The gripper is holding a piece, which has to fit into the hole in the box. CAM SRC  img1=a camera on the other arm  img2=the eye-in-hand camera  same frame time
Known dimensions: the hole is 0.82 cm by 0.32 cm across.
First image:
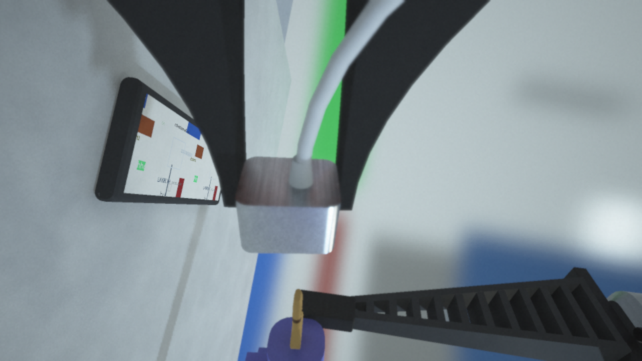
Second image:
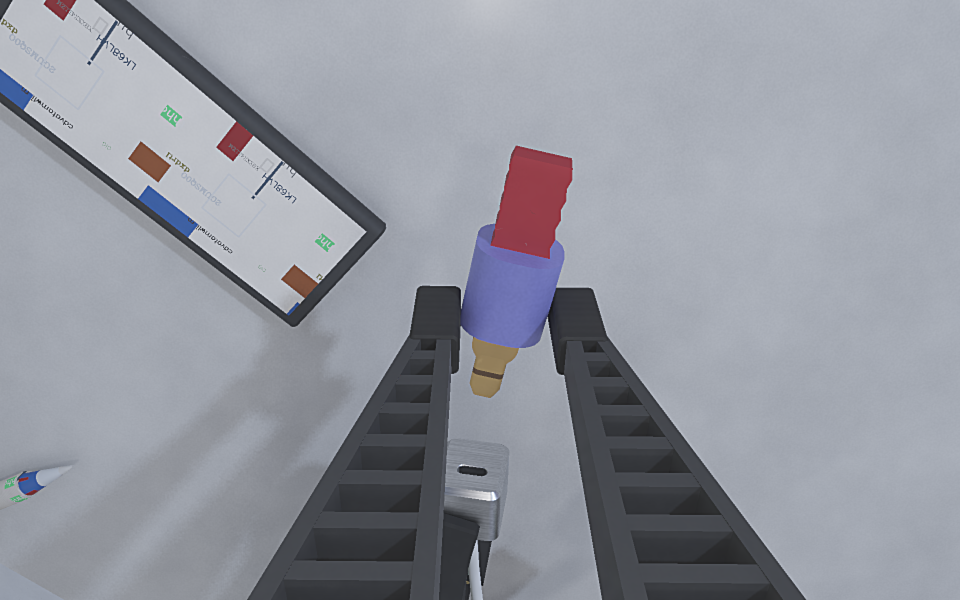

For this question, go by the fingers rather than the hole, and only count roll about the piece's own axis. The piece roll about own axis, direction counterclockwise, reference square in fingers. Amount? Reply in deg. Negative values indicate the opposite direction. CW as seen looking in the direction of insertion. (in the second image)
-6
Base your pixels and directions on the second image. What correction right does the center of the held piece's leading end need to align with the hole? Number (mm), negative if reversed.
-2.2
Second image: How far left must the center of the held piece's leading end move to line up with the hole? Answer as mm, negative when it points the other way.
2.2
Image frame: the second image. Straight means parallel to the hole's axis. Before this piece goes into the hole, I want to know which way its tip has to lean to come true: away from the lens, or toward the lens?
Toward the lens
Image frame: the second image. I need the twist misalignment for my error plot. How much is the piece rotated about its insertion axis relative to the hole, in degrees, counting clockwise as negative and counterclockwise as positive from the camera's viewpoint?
4°
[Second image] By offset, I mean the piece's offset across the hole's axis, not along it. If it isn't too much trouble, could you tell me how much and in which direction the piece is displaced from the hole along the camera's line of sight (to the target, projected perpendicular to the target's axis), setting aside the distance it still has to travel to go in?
1.0 mm toward the camera
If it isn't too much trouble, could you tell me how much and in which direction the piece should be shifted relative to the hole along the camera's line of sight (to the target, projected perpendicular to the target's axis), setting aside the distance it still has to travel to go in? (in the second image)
1.0 mm away from the camera
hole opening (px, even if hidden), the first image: (298, 230)
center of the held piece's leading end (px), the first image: (297, 294)
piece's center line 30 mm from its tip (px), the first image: (296, 356)
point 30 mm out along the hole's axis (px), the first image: (295, 296)
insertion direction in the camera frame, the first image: [0.08, -0.79, -0.61]
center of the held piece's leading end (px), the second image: (482, 394)
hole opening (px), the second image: (472, 470)
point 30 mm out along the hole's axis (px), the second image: (474, 377)
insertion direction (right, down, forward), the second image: [-0.02, 0.88, 0.47]
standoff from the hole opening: 25.7 mm
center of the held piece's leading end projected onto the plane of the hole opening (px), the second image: (480, 473)
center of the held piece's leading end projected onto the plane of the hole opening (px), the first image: (300, 237)
